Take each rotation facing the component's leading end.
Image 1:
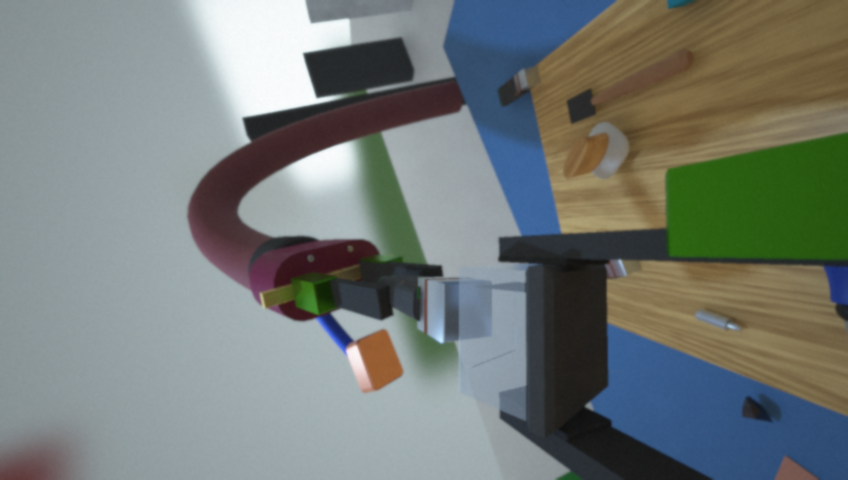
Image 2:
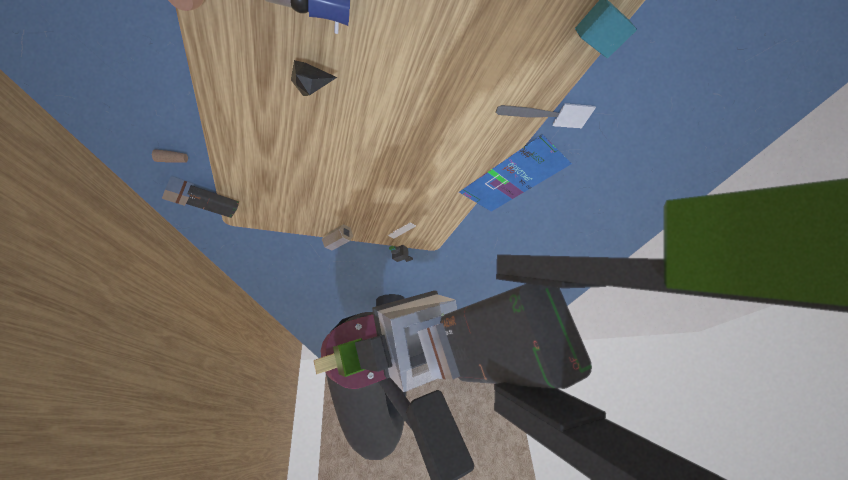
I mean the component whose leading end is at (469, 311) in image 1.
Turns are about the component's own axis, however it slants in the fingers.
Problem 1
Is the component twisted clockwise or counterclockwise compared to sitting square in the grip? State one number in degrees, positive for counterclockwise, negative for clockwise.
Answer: -14

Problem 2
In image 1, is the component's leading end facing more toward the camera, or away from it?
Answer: toward
